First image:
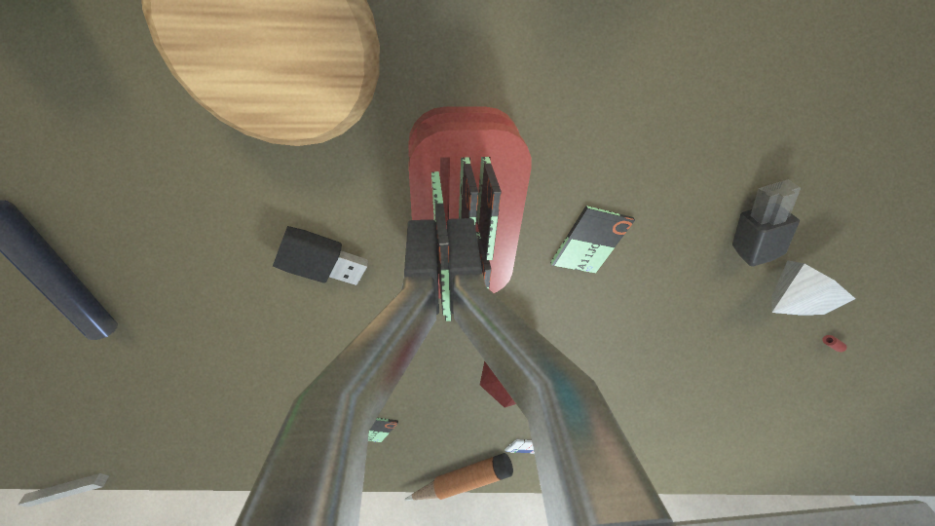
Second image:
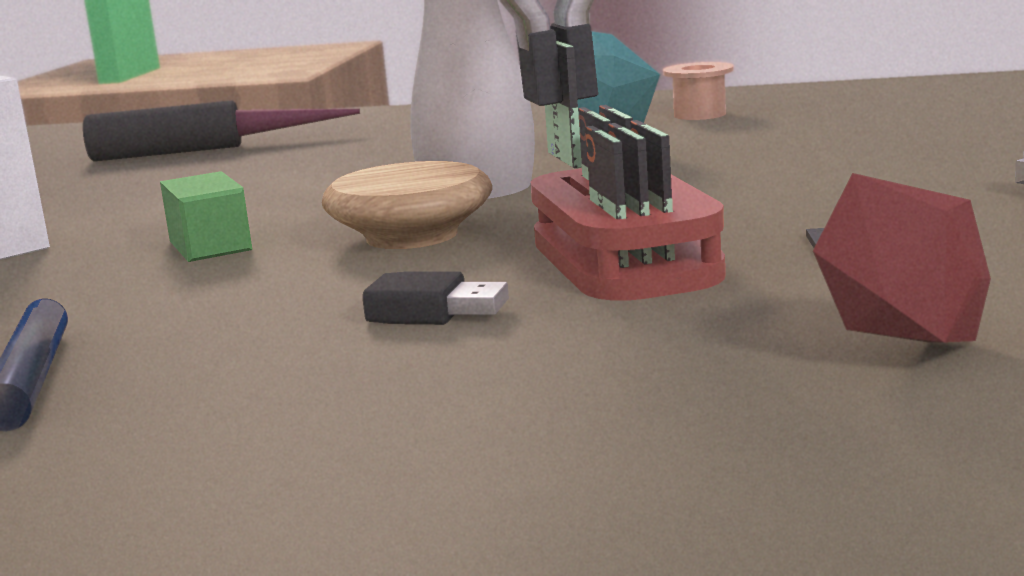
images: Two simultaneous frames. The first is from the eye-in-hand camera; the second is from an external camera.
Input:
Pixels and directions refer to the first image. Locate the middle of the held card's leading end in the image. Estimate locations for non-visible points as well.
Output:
(436, 207)

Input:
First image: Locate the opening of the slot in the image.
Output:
(444, 193)

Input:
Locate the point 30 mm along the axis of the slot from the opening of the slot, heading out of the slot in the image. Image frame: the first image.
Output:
(454, 255)

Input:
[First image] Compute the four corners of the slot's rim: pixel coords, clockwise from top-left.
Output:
(440, 157), (450, 157), (448, 225), (440, 225)

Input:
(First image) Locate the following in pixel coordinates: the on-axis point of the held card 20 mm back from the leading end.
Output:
(441, 250)

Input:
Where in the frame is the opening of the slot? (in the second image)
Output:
(577, 185)

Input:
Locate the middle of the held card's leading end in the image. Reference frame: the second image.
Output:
(564, 160)

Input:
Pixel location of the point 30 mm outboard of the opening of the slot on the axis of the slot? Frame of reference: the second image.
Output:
(569, 76)

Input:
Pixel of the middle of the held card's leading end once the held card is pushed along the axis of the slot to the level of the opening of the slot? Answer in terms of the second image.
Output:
(566, 187)

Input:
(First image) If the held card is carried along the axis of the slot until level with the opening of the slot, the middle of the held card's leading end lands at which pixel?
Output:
(435, 194)

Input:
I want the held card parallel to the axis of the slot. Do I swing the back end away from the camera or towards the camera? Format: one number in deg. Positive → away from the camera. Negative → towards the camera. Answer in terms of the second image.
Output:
0

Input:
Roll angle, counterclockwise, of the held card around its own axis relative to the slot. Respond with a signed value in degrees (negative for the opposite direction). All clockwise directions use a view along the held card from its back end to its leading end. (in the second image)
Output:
2

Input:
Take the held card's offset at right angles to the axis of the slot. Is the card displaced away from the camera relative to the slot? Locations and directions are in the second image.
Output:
No

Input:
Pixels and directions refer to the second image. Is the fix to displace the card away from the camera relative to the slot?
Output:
Yes
